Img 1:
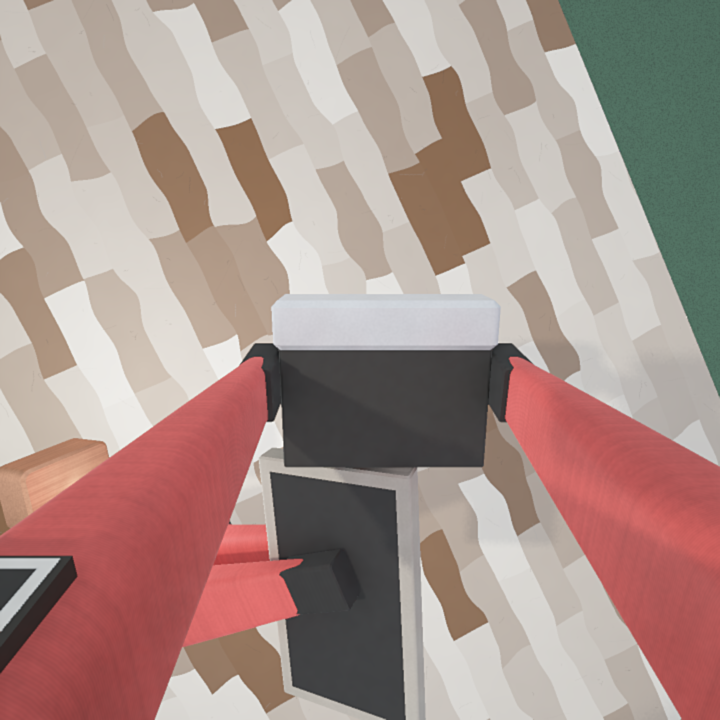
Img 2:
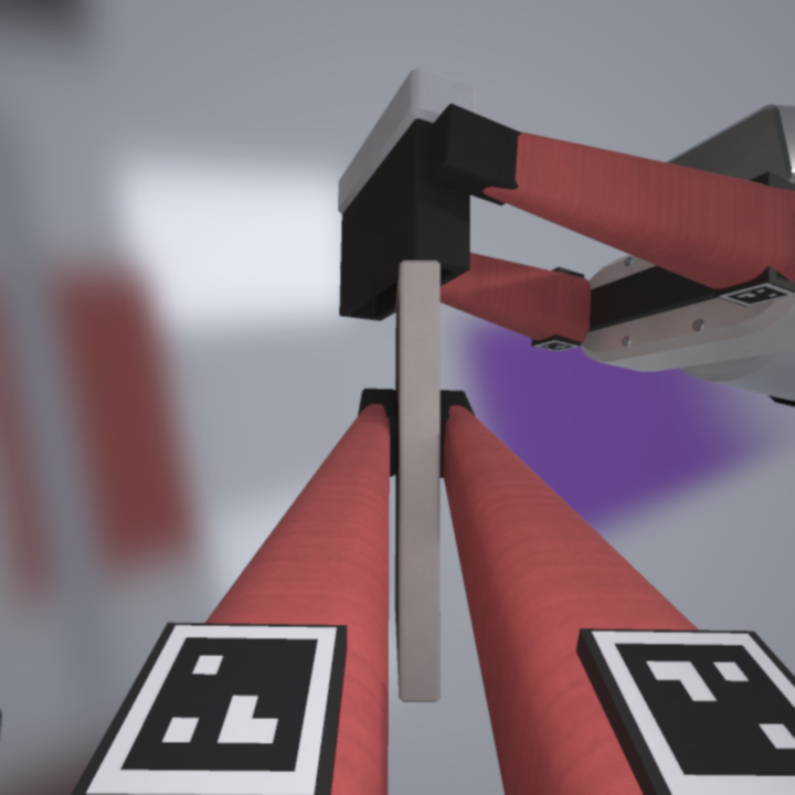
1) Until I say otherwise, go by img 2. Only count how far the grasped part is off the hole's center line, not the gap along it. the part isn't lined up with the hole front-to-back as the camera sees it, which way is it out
forward, toward the camera

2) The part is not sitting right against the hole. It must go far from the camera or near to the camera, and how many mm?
Far from the camera, by 15.4 mm.

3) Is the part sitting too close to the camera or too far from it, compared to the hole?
Too close

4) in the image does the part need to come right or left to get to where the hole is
left

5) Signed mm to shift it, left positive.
5.8 mm

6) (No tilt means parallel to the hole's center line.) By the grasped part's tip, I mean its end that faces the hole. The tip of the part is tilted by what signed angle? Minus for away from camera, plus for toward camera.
+4°
